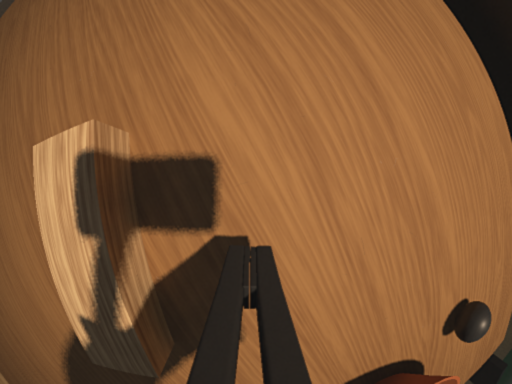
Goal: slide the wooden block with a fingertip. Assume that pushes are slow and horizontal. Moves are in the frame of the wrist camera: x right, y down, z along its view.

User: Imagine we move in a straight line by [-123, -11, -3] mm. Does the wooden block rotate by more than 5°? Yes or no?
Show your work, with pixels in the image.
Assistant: The push goes from [250, 257] to [50, 221].
In the image, it goes mostly left.
The center of mass is at [95, 260]. Projected to the push's height, it's at [89, 263].
The push's line passes above the center of mass.
Pushing left, above the center of mass, turns it counterclockwise.
Answer: Yes

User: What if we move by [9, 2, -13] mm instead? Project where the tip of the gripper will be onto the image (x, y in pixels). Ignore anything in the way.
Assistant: [273, 273]
